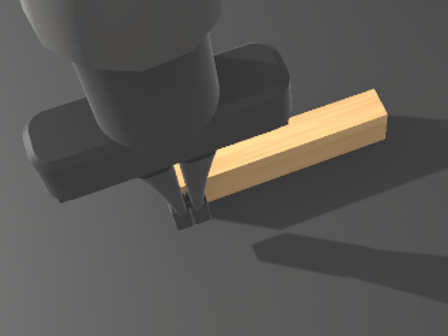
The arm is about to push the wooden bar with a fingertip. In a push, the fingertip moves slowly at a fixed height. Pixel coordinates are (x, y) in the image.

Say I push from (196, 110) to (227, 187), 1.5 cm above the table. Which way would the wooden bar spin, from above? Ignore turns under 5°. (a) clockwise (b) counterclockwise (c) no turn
b
